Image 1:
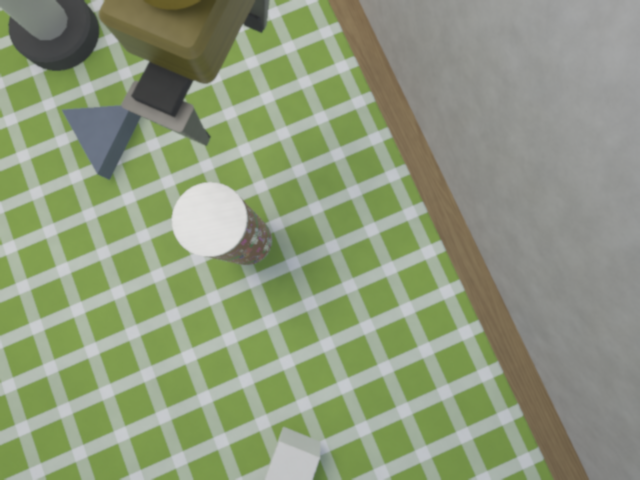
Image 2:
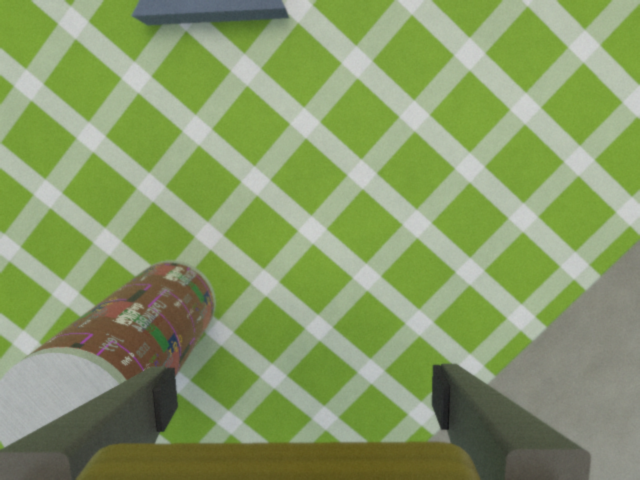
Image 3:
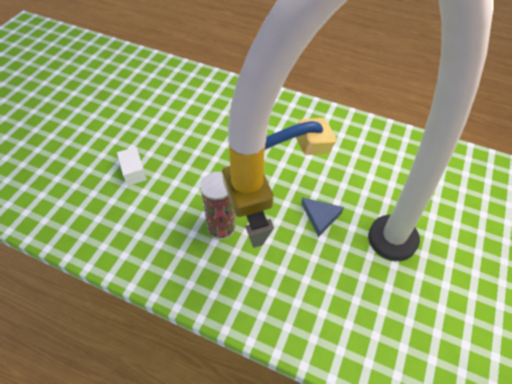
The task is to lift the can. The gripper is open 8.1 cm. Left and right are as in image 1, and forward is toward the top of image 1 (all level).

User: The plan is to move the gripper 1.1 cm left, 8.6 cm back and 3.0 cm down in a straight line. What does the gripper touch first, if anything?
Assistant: The can
